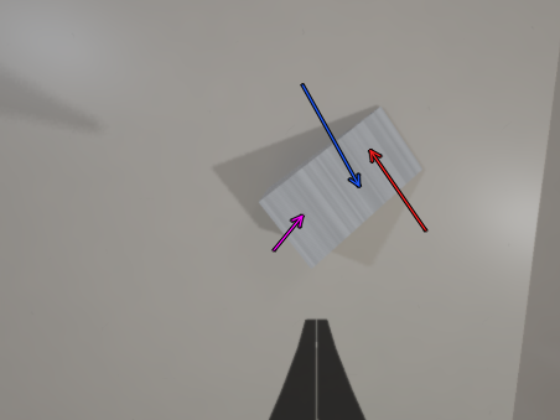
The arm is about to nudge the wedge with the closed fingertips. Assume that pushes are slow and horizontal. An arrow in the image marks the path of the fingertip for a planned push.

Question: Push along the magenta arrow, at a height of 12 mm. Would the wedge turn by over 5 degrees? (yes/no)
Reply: no
